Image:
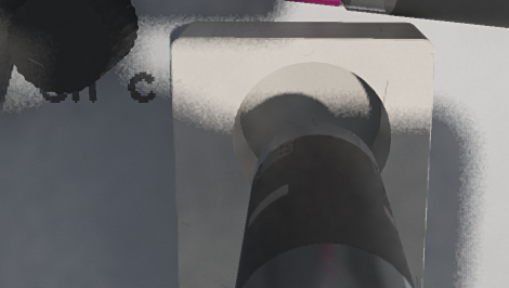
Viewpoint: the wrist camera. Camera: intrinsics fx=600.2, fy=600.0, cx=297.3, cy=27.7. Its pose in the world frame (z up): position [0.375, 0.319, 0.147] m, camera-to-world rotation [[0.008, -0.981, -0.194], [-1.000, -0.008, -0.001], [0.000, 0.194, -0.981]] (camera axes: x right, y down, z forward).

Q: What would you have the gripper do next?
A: Move the grasped piece 4 mm toward the camera. Then guide it straight in.
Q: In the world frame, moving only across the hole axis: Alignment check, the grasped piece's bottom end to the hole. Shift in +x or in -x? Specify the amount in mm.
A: 4 mm +x
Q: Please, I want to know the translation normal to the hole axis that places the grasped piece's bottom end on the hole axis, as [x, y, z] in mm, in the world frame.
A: [4.0, 0.7, 0.0]
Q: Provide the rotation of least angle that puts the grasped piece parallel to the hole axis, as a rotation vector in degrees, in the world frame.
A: [0, 1, 0]
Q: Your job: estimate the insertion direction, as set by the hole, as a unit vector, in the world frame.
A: [0.00, 0.00, -1.00]
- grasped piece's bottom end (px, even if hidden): [316, 177]
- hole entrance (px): [311, 138]
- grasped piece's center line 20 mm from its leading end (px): [319, 229]
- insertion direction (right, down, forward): [0.00, -0.19, 0.98]
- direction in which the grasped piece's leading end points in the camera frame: [0.00, -0.20, 0.98]
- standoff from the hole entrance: 11 mm
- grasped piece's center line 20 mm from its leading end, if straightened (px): [319, 228]
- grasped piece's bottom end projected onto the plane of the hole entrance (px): [314, 155]
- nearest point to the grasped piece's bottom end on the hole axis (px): [313, 159]
